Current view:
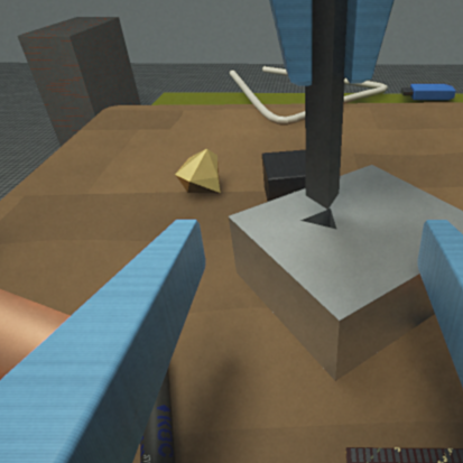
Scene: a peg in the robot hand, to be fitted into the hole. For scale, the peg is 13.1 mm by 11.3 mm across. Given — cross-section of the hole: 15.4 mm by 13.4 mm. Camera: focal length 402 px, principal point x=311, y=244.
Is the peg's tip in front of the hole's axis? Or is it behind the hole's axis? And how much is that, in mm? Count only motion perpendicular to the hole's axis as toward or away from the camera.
in front, 0.6 mm
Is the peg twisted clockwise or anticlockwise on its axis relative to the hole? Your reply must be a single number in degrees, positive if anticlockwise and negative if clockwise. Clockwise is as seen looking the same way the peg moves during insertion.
-28
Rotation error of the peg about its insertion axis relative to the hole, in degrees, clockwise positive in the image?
+28
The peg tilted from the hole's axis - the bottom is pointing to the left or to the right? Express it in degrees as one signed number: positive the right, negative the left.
0
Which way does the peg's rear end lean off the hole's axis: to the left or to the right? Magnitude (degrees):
0°
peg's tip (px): x=324, y=199
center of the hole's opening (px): x=322, y=219
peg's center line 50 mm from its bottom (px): x=327, y=55
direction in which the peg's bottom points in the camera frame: [0.00, 0.80, 0.60]
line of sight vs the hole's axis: 57°
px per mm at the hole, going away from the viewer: 1.4
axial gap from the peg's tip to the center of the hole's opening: 9.3 mm
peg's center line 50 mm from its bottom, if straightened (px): x=327, y=55
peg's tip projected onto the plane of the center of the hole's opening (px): x=323, y=220
